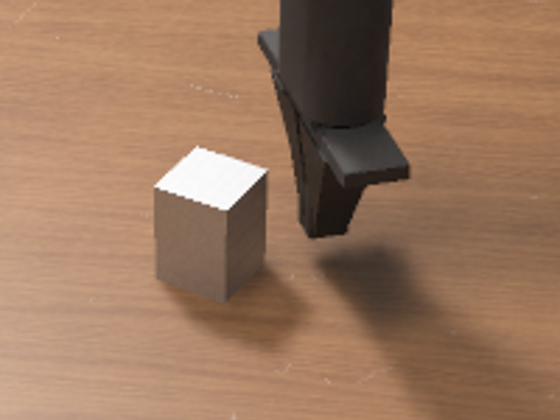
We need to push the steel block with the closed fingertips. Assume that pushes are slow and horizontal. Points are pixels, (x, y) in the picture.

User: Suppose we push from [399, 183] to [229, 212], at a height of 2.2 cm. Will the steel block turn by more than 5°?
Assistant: No

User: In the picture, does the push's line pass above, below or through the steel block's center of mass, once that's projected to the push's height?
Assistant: Through it

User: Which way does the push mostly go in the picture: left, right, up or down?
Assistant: left
